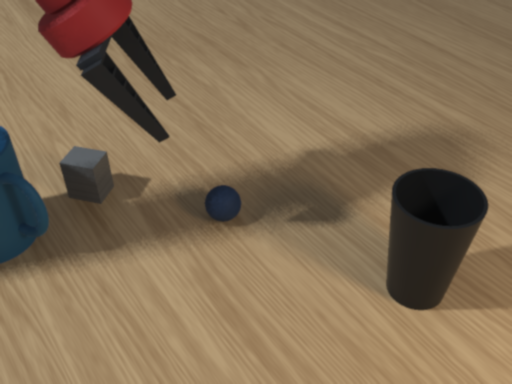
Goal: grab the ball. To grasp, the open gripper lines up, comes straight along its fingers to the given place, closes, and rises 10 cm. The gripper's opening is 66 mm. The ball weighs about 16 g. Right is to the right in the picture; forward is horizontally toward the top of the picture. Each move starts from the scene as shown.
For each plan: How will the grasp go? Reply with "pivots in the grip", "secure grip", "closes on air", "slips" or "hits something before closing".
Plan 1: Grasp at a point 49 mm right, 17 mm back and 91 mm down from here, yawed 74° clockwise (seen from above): slips
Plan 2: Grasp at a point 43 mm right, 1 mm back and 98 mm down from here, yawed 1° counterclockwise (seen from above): secure grip
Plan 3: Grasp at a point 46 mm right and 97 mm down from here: secure grip
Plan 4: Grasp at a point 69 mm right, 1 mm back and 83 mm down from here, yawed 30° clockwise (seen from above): closes on air
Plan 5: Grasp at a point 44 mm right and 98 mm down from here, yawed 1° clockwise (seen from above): secure grip
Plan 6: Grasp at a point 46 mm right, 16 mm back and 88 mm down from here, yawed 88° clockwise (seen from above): slips
